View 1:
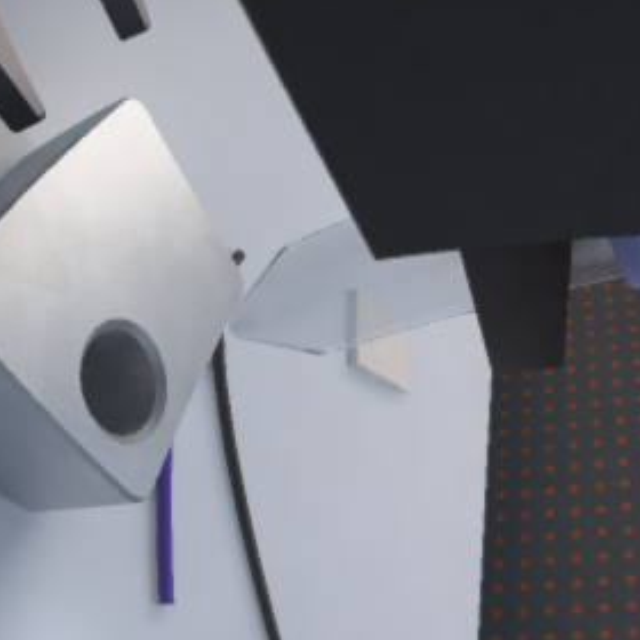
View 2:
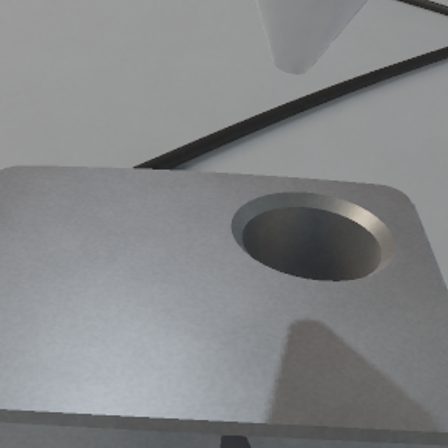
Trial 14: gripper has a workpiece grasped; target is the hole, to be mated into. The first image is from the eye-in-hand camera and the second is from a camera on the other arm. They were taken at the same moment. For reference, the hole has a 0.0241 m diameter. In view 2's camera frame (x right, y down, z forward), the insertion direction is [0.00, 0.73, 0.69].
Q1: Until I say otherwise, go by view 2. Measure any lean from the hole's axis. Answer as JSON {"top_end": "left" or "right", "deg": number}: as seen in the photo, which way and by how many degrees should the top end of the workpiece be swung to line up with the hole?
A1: {"top_end": "left", "deg": 6}
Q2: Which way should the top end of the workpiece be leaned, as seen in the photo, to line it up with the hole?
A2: Left
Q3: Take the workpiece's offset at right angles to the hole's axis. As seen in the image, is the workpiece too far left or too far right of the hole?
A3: Too far left
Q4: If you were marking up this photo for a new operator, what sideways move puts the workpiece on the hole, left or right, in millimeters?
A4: Right, 6.9 mm
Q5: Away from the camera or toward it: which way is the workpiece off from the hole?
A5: toward
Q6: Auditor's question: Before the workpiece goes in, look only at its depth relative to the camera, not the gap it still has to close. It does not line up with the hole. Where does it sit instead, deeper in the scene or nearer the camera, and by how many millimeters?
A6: Nearer the camera, 2.6 mm
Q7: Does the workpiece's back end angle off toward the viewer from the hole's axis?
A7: yes
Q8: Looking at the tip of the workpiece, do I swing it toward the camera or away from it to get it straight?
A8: Toward
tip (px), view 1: (237, 325)
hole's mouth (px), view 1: (125, 380)
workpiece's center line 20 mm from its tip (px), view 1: (311, 297)
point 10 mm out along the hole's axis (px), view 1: (156, 373)
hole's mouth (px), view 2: (313, 232)
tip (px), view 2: (291, 64)
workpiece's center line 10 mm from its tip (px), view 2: (304, 6)
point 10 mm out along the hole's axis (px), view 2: (321, 181)
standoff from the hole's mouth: 30.2 mm
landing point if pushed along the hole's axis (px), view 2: (272, 234)
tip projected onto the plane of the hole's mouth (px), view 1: (135, 353)
